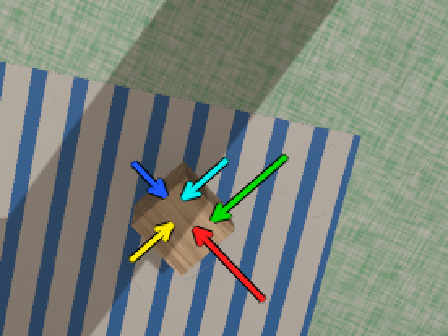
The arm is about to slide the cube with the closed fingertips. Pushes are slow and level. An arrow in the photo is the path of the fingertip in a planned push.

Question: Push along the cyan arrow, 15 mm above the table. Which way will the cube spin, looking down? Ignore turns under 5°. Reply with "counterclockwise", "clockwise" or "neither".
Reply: counterclockwise
